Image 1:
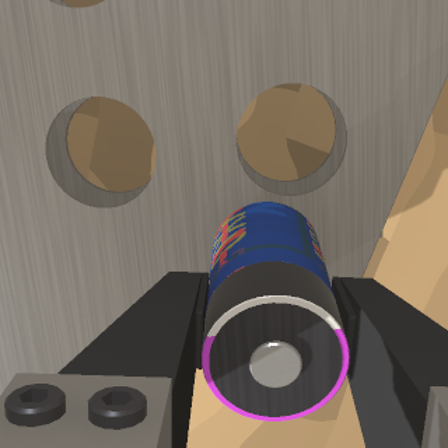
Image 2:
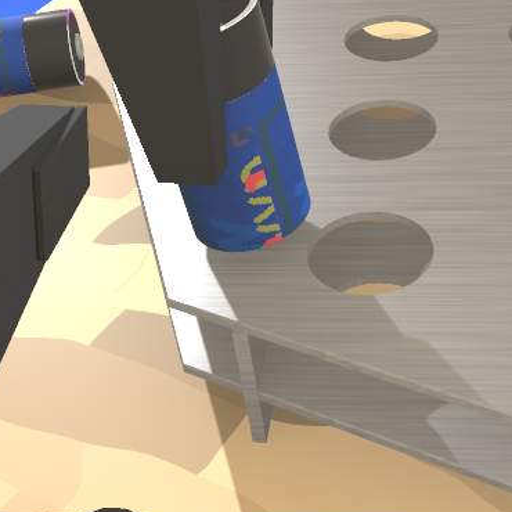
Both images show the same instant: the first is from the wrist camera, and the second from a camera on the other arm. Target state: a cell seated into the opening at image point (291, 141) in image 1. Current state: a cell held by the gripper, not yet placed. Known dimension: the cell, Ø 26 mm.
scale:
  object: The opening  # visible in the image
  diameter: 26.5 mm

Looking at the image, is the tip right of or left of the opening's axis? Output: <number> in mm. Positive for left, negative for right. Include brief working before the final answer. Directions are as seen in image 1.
Tip at x=265, y=252, opening at x=291, y=141
Gap along the axis ≈ 4.0 mm
Pushed straight in, it lands at x=265, y=247
Its miss has a component of 24.2 px left
Scale that way ≈ 4.11 px/mm
Offset = 24.2 / 4.11 = 5.9 mm
=> 5.9

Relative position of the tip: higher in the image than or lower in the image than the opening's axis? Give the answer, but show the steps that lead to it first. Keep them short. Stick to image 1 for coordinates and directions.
Tip at x=265, y=252, opening at x=291, y=141
Gap along the axis ≈ 4.0 mm
Pushed straight in, it lands at x=265, y=247
Its miss has a component of 106.3 px down in the image
Scale that way ≈ 4.06 px/mm
Offset = 106.3 / 4.06 = 26.2 mm
=> lower

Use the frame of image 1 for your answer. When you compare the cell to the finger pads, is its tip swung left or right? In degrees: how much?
0°

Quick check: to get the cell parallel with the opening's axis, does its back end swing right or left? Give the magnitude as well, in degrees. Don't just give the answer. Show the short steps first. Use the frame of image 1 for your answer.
Tip at x=265, y=252
50 mm back along its center line: x=275, y=362
If it were straight, that would be at x=276, y=333
The difference has a component of 0.1 px left
At about 5.77 px/mm, that's 0.1 / 5.77 = 0.0 mm
Its back end leans asin(0.0 / 50) = 0° that way
=> 0°

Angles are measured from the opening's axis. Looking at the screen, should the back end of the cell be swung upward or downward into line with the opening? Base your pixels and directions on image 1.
upward
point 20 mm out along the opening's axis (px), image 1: x=298, y=152
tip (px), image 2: x=252, y=213
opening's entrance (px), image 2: x=369, y=251
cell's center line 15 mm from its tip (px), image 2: x=235, y=157
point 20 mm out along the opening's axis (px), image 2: x=363, y=174
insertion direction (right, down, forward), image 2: [0.09, 0.83, 0.55]
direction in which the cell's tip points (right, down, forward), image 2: [0.20, 0.83, 0.53]
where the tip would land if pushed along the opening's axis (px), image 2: x=254, y=228

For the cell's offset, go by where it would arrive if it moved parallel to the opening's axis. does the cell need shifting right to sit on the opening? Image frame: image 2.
yes

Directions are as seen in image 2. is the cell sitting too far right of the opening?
no
